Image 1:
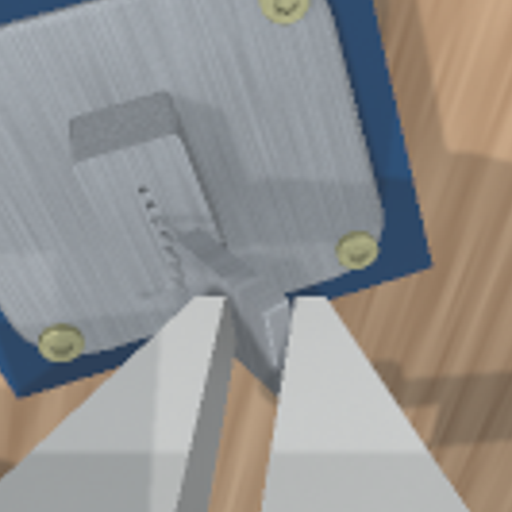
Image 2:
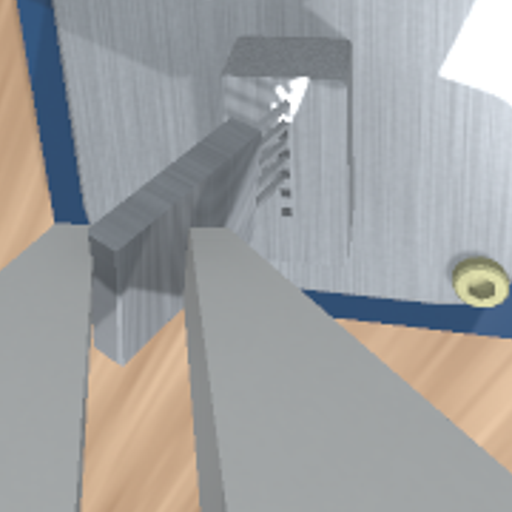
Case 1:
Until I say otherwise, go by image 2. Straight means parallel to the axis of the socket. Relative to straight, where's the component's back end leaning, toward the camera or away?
It's leaning away from the camera.

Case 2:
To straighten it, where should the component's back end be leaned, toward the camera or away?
It should be leaned toward the camera.

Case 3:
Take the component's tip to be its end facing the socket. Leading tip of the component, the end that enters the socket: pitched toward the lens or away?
Toward the lens

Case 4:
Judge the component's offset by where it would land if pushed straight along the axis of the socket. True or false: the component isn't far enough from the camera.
True

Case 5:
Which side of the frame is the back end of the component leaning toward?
Left

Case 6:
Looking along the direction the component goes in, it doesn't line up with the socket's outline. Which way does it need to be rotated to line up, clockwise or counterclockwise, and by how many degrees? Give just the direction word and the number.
counterclockwise 8
